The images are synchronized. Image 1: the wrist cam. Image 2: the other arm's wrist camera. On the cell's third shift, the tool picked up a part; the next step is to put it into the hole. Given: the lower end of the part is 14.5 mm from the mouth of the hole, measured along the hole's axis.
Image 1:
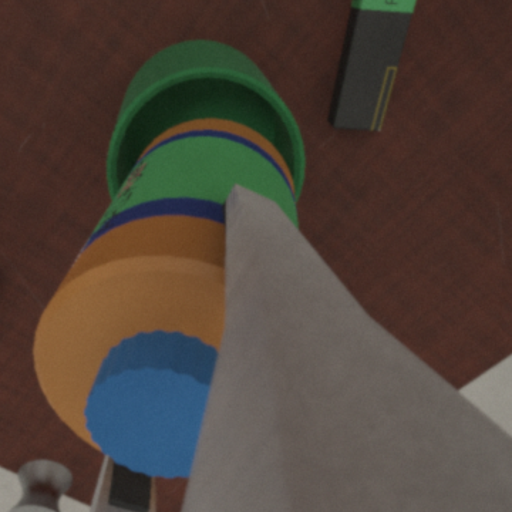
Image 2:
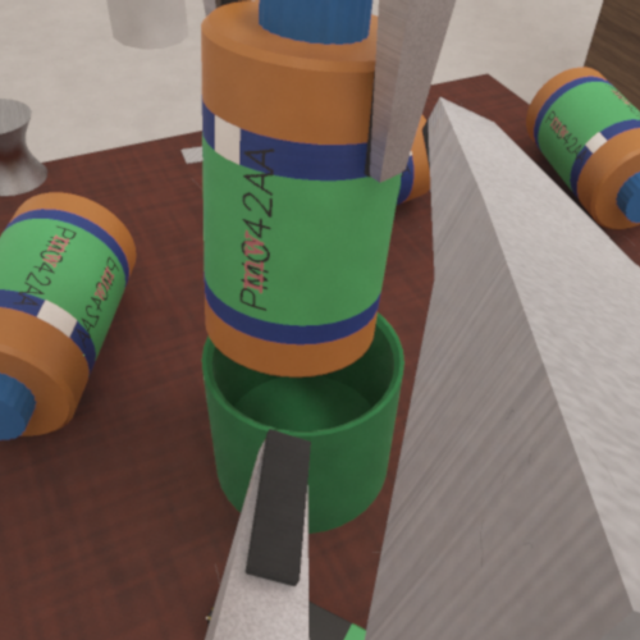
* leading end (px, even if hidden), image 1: (210, 204)
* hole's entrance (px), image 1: (205, 177)
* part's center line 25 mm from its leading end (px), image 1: (204, 233)
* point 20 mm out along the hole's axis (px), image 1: (208, 196)
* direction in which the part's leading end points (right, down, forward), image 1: [0.13, -0.60, 0.79]
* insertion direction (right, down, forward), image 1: [-0.02, -0.60, 0.80]
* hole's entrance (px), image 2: (304, 354)
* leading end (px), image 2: (290, 325)
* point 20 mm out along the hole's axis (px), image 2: (304, 316)
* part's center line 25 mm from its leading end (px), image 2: (295, 267)
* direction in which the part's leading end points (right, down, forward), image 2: [-0.12, 0.78, 0.62]
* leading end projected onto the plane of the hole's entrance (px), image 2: (290, 352)
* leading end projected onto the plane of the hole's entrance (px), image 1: (208, 190)

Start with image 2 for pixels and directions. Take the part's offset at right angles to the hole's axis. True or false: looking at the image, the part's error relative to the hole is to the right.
False

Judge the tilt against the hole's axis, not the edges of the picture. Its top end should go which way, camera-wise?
Toward the camera.

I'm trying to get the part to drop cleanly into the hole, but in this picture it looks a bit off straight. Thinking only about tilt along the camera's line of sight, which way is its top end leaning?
Away from the camera

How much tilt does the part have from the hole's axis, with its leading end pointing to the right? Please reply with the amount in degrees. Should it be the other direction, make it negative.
-3.8

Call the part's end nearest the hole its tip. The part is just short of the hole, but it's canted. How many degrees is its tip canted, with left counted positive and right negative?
+3.8°

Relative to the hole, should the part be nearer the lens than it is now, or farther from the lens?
Nearer

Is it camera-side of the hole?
No.
